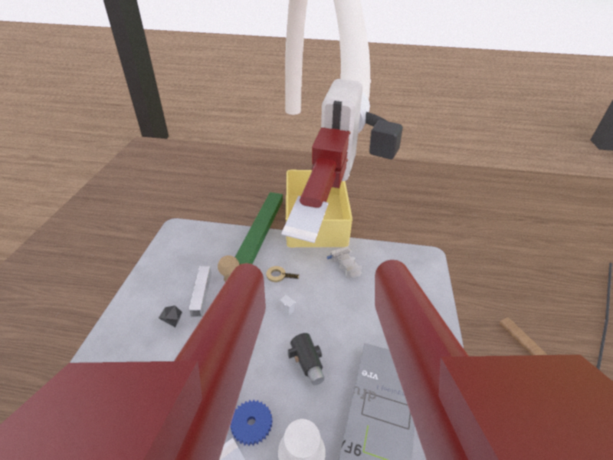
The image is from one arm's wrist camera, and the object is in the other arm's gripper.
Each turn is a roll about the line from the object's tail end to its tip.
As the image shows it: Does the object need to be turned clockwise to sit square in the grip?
no
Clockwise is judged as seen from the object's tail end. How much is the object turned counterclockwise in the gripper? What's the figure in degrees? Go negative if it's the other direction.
4
